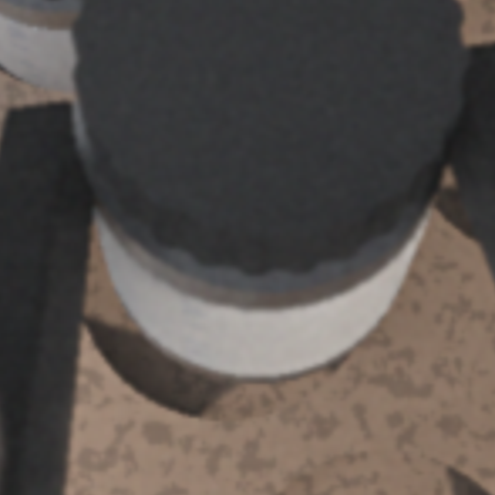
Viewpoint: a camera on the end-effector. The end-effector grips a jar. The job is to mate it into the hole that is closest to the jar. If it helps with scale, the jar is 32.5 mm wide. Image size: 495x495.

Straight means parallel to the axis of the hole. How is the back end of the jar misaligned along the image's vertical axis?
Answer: Tilted up

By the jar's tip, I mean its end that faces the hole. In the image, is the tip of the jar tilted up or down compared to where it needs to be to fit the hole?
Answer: down

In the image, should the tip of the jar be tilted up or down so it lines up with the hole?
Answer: up

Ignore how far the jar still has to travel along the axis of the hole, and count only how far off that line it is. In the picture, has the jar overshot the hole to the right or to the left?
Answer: It has overshot to the right.

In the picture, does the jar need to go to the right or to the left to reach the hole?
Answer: It needs to go to the left.
